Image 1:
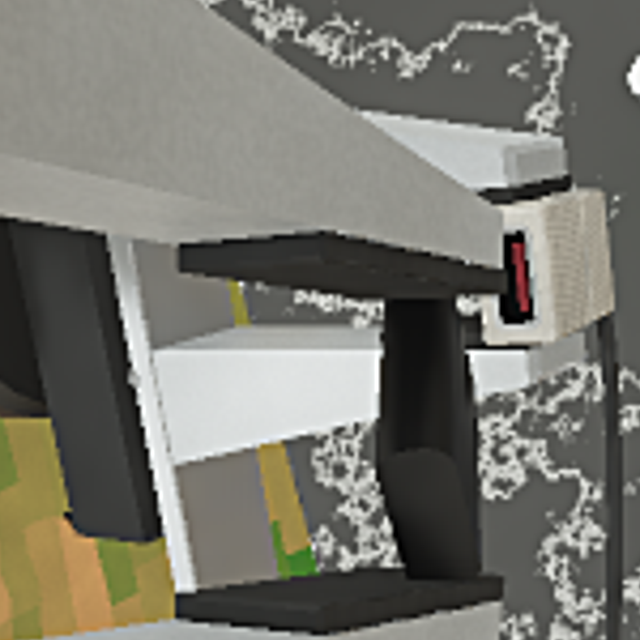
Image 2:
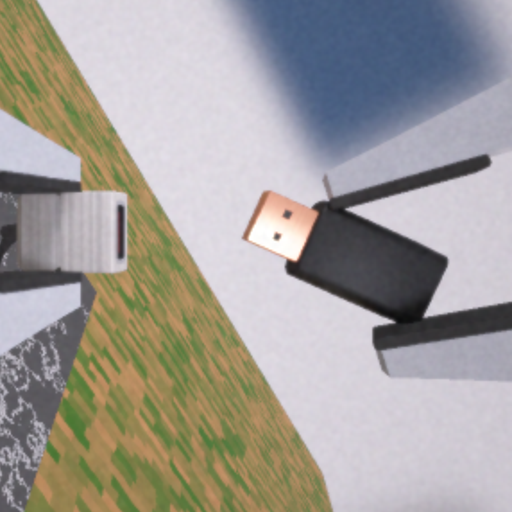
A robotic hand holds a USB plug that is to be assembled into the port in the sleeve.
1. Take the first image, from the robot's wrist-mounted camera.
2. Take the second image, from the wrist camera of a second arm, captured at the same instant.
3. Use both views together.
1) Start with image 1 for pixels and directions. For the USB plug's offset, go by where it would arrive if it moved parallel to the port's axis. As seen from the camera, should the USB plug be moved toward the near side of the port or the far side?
far
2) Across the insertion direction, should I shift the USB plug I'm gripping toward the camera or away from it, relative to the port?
I should shift it away from the camera.
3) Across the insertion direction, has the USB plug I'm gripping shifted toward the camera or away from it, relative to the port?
It has shifted toward the camera.
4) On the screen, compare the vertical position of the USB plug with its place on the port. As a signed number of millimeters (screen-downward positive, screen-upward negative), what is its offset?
-2.7 mm
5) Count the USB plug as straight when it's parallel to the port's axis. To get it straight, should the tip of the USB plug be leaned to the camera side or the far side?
Lean it 16.4° to the camera side.
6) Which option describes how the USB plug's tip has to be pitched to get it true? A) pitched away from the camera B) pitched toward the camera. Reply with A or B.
B
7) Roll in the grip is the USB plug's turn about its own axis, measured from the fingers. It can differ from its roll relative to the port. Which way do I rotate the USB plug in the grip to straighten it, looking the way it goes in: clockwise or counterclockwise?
clockwise
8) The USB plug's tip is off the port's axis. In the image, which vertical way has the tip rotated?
Up
